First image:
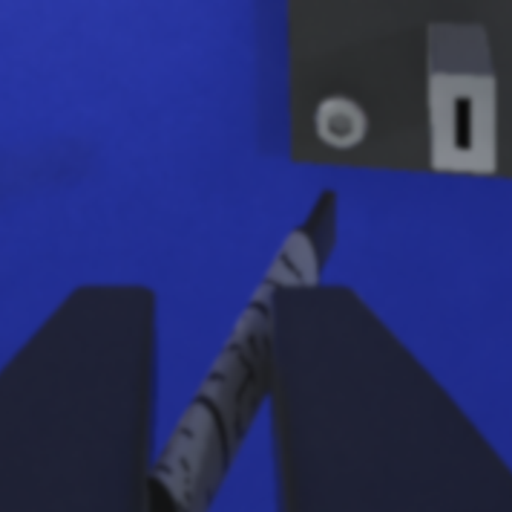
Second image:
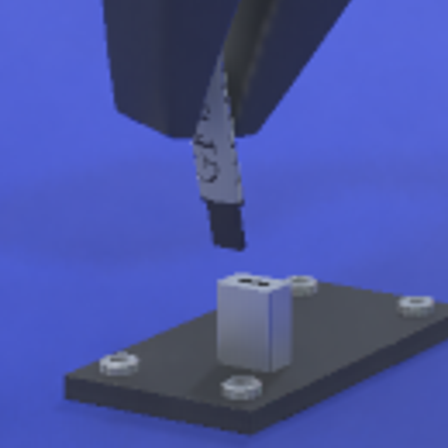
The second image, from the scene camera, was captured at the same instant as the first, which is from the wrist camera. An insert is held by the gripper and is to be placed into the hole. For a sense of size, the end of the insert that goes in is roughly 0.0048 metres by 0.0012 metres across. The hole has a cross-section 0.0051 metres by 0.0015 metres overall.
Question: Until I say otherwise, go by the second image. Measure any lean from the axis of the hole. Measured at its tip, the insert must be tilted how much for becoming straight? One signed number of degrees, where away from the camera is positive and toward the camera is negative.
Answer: -12°

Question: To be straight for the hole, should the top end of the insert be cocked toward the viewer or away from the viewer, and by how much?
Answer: Away from the viewer, 12°

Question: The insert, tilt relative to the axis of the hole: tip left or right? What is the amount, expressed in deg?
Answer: Right, 7°

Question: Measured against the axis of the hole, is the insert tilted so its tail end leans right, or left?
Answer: Left

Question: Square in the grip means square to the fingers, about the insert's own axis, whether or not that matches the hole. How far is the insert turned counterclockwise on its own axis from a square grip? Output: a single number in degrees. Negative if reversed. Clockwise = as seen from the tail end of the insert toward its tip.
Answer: 1

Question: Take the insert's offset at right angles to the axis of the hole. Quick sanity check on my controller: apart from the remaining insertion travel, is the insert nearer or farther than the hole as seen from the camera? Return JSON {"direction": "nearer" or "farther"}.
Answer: {"direction": "nearer"}

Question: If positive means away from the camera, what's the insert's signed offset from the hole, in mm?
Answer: -12 mm
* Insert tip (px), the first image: (330, 215)
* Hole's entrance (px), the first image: (463, 123)
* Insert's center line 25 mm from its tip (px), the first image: (205, 445)
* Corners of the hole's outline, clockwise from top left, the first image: (454, 96), (471, 97), (471, 150), (454, 149)
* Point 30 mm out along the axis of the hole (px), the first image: (492, 364)
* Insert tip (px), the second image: (229, 246)
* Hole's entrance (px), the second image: (253, 282)
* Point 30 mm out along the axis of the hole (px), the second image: (249, 74)
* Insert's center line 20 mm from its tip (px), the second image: (209, 116)
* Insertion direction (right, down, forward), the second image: [-0.02, 0.98, 0.21]
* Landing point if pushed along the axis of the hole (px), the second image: (231, 308)
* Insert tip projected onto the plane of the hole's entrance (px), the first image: (337, 160)
